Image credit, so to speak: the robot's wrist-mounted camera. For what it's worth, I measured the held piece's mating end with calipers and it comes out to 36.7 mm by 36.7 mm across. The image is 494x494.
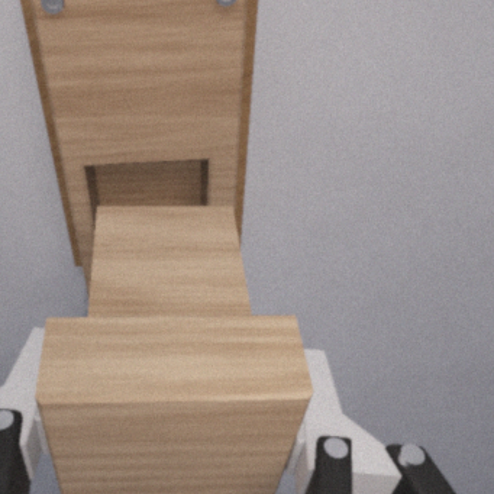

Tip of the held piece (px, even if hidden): (164, 253)
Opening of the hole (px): (150, 214)
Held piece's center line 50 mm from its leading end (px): (170, 397)
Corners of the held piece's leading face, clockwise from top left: (101, 206), (227, 207), (217, 293), (108, 294)
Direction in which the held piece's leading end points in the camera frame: [-0.05, -0.73, 0.68]
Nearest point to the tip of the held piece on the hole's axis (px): (152, 254)
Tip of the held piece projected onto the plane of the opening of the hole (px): (161, 213)
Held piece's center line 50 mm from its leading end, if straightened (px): (174, 394)
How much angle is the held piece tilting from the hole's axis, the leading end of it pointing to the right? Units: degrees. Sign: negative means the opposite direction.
1
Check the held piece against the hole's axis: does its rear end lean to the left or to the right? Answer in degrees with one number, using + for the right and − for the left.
-1
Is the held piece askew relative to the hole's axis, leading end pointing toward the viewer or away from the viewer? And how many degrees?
Toward, 1°
